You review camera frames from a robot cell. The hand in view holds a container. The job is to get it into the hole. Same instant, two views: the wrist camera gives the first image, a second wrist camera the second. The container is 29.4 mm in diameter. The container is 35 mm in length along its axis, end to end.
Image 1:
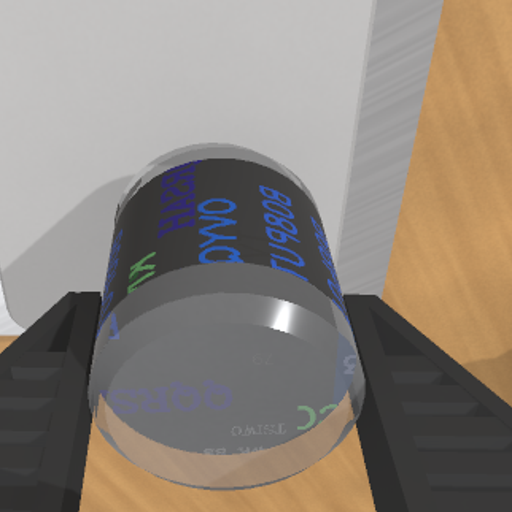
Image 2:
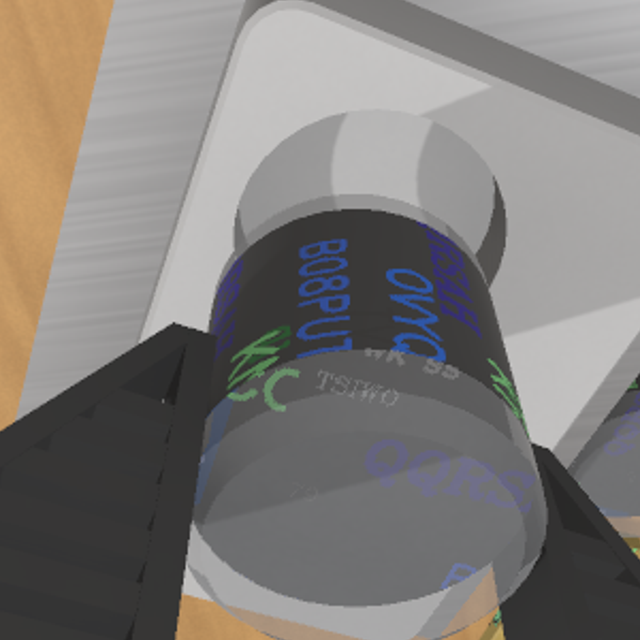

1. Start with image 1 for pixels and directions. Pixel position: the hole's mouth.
[210, 233]
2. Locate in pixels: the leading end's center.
[216, 235]
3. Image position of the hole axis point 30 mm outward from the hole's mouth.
[215, 362]
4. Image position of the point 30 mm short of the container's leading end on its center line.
[224, 380]
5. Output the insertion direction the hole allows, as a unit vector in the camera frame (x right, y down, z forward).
[0.02, -0.63, 0.77]
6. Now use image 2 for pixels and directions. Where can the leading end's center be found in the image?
[349, 312]
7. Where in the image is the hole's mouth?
[369, 243]
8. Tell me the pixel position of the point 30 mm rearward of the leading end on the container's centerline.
[359, 507]
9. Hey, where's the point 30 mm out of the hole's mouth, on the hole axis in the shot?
[383, 410]
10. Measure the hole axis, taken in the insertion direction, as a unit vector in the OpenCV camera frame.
[0.02, -0.63, 0.77]
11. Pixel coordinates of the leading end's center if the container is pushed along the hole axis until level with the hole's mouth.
[348, 274]
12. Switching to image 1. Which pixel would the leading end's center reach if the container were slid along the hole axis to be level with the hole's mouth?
[215, 207]
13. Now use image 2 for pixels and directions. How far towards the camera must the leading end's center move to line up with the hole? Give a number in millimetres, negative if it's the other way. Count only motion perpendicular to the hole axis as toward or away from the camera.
3.7
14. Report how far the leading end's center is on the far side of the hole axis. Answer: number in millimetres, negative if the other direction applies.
3.7
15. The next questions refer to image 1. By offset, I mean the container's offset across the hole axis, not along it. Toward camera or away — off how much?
4.5 mm toward the camera.
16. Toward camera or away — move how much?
4.5 mm away from the camera.
